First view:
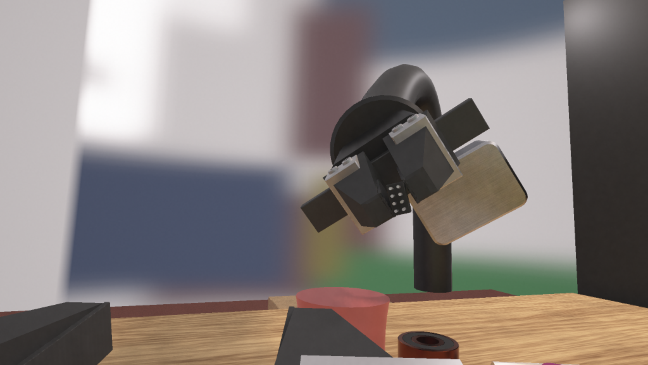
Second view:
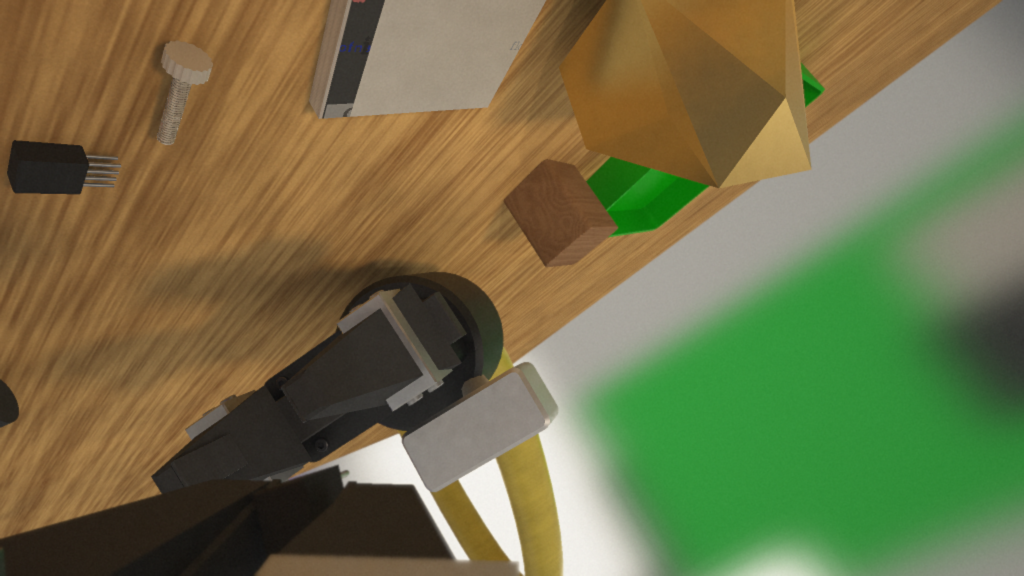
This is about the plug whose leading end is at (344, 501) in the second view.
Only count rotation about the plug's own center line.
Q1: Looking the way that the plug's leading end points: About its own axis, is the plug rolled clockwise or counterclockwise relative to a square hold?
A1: counterclockwise
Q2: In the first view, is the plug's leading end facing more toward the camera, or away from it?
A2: toward
